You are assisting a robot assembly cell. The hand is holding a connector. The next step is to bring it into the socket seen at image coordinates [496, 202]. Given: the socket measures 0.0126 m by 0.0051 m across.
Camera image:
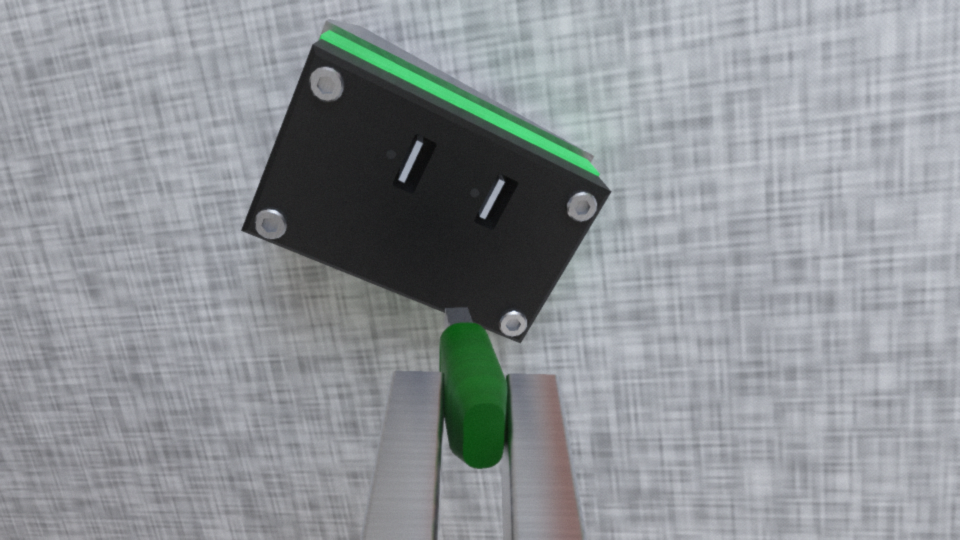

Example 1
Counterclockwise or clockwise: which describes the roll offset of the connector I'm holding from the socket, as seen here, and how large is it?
Counterclockwise, 25°.
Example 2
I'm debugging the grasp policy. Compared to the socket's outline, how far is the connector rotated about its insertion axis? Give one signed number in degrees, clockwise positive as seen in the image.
-25°
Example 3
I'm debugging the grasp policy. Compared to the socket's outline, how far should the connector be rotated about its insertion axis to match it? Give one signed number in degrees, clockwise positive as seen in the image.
25°
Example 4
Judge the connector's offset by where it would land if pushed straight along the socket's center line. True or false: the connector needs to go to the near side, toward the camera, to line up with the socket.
True
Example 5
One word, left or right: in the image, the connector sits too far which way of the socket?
left
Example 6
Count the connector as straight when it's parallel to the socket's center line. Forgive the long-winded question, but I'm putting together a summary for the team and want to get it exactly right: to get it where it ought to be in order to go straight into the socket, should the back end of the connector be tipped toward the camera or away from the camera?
Away
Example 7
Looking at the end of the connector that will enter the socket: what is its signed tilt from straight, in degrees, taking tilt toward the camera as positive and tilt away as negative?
-6°
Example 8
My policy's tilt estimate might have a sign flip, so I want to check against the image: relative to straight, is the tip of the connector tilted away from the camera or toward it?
The tip is tilted away from the camera.
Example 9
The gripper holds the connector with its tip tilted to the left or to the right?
The tip is tilted to the left.
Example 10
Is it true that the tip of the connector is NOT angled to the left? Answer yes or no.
no
